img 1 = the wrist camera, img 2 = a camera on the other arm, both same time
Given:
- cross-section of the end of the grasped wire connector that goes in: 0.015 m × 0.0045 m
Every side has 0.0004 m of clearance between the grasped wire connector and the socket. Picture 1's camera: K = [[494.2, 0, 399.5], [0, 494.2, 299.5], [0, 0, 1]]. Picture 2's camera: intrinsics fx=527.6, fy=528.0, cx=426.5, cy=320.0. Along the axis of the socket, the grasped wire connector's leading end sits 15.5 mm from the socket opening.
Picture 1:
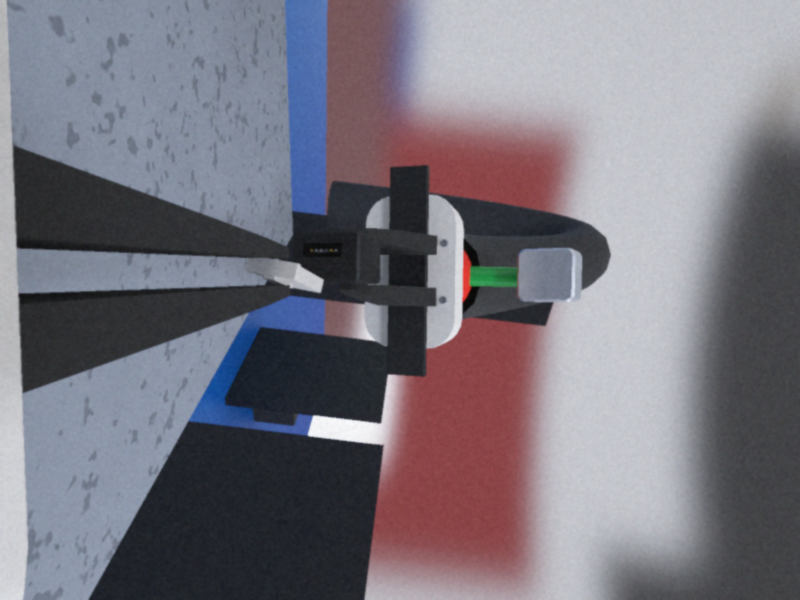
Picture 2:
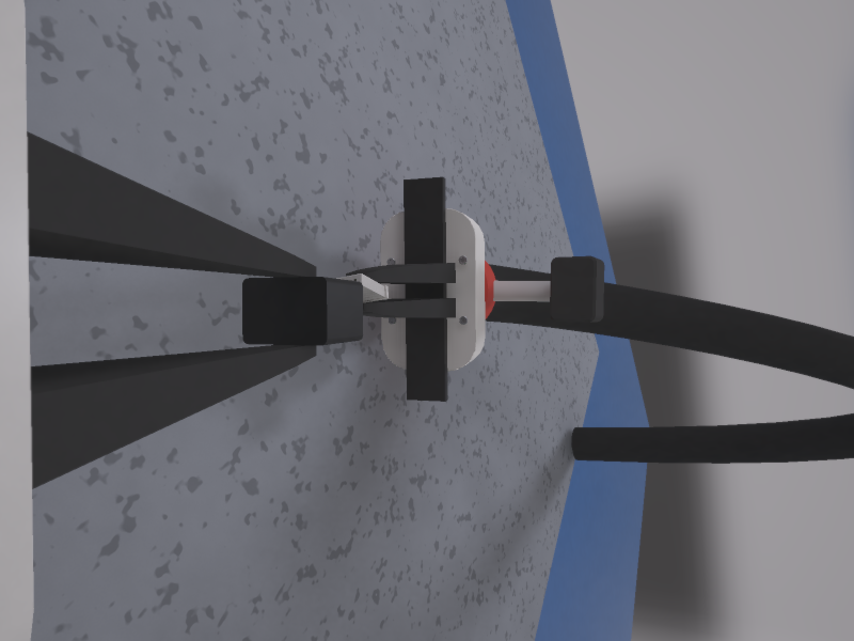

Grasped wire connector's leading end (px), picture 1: [302, 282]
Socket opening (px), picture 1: [322, 249]
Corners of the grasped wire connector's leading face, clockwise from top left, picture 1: [284, 273], [323, 280], [320, 292], [281, 285]
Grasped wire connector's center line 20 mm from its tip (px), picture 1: [275, 269]
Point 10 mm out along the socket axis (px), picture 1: [310, 247]
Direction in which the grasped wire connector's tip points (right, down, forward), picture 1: [0.21, 0.17, 0.96]
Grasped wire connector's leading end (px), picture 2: [342, 282]
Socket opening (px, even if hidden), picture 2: [323, 318]
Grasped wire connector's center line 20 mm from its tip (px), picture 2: [366, 294]
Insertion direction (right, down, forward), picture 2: [-0.28, 0.02, -0.96]
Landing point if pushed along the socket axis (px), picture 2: [322, 280]
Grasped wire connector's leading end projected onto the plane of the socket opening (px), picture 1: [321, 283]
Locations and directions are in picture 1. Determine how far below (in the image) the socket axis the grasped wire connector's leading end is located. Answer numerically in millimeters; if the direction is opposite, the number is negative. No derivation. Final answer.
+12.6
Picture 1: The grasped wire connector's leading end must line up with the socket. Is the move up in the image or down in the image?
Up
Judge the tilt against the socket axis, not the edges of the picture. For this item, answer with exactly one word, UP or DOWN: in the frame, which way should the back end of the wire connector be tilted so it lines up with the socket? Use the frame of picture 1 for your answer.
DOWN
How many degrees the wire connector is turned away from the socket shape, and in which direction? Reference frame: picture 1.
9° clockwise
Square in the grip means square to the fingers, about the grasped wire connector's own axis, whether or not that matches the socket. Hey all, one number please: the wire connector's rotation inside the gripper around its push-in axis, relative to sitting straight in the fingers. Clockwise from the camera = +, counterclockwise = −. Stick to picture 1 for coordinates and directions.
9°
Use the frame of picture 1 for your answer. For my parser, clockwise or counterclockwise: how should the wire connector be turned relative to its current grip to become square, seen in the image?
counterclockwise
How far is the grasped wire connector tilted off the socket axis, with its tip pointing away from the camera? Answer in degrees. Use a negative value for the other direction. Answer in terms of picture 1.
+1
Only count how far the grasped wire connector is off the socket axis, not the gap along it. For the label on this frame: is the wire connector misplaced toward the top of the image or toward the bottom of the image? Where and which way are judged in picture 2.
Top
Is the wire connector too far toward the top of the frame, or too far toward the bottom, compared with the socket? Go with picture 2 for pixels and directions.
Too far toward the top
